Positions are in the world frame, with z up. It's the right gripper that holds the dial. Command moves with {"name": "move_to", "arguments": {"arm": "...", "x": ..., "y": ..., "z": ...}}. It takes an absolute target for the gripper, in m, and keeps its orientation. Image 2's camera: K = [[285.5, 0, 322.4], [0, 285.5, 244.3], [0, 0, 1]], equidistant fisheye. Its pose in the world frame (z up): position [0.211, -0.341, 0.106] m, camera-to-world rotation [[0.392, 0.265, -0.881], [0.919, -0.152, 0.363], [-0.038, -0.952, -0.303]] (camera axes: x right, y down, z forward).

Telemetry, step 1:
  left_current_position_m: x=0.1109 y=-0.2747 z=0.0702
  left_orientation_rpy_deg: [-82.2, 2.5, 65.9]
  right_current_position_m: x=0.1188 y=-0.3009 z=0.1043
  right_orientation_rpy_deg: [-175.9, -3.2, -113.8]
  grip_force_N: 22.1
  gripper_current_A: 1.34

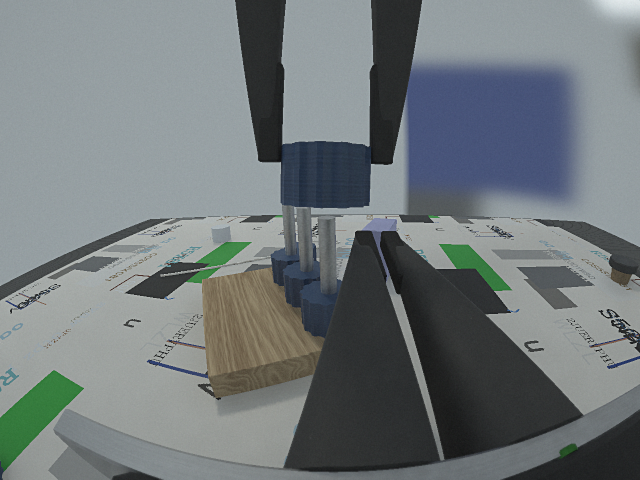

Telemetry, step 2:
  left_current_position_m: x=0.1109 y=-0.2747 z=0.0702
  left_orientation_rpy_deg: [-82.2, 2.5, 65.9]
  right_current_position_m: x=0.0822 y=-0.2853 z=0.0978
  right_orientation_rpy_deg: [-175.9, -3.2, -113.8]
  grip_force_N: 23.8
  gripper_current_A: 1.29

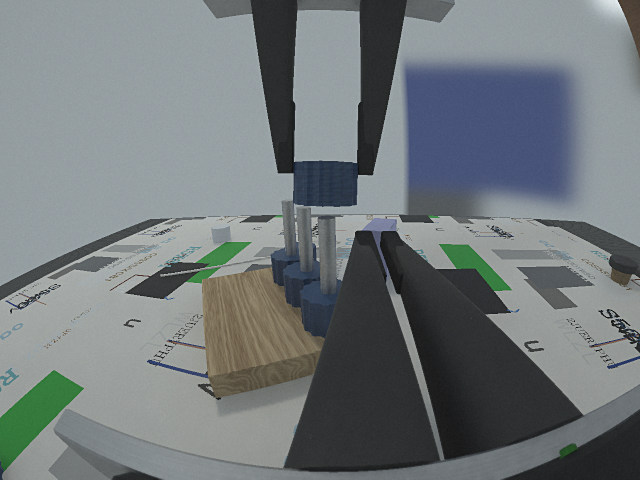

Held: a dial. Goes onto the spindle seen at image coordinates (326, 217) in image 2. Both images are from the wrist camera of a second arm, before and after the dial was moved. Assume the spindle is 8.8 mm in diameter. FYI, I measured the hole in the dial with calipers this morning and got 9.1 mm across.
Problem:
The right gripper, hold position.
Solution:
{"name": "move_to", "arguments": {"arm": "right", "x": 0.0822, "y": -0.2853, "z": 0.0978}}

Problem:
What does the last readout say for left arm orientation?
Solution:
[-82.2, 2.5, 65.9]
